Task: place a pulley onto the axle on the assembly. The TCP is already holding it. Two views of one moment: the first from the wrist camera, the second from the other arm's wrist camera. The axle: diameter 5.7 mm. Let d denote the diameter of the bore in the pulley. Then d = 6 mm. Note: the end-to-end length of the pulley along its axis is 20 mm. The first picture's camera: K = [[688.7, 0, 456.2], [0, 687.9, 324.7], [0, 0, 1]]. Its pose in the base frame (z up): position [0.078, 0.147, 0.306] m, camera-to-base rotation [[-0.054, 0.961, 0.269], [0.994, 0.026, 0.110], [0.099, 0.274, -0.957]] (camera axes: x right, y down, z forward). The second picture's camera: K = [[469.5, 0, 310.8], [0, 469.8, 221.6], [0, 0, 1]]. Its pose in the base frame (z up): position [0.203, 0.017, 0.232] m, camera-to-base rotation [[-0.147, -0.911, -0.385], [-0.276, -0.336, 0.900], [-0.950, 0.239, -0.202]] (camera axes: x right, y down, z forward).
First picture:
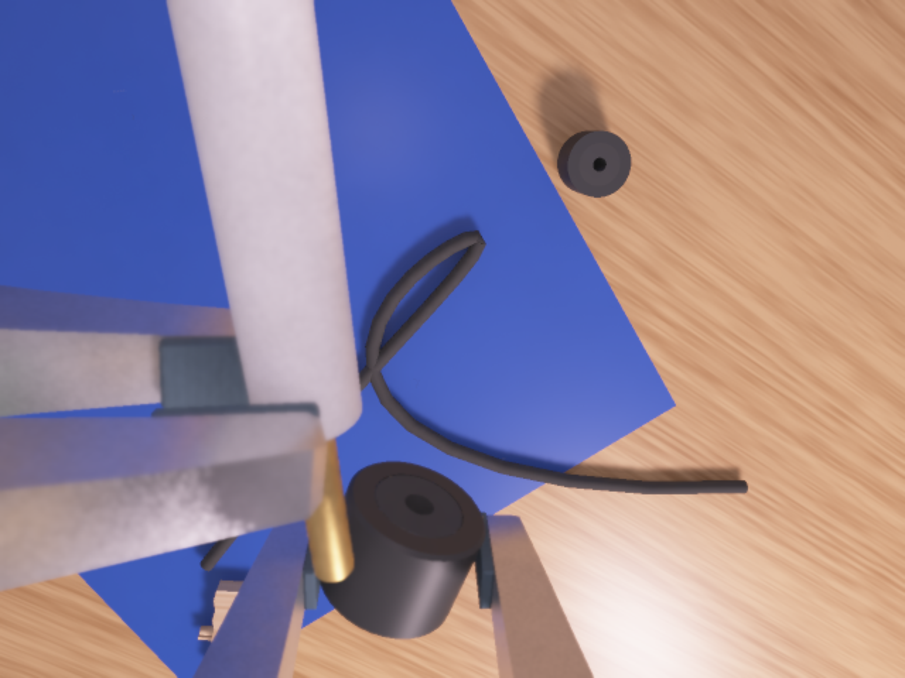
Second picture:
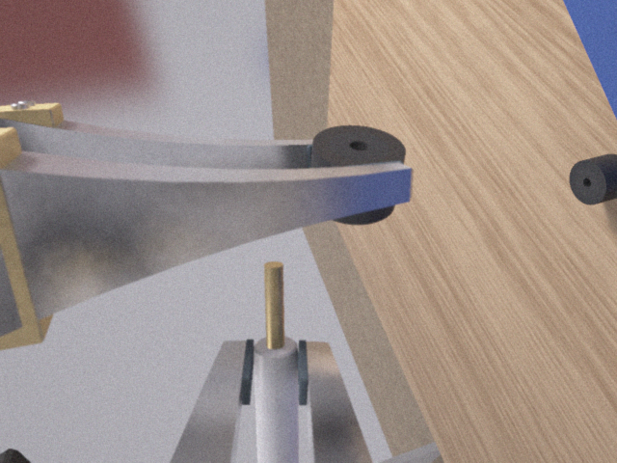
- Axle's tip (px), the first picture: (334, 566)
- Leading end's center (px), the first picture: (419, 504)
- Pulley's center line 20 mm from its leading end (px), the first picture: (386, 580)
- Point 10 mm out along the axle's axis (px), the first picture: (341, 614)
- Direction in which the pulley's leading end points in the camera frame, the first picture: [0.36, -0.87, -0.34]
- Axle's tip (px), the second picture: (273, 264)
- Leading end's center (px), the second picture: (351, 200)
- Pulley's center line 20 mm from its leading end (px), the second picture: (359, 146)
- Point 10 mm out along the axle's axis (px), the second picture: (272, 231)
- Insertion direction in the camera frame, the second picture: [0.00, 0.97, 0.24]
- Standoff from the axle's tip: 15.1 mm
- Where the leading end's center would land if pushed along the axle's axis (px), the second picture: (350, 244)
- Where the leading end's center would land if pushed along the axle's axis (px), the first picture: (414, 440)
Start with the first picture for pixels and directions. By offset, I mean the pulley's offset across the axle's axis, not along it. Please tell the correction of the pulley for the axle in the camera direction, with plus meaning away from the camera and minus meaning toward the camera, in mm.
-27.9 mm
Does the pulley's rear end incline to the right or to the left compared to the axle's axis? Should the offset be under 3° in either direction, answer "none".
Left
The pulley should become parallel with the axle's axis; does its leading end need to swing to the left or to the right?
Left
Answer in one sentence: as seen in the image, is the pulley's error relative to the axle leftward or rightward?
Its error is rightward.
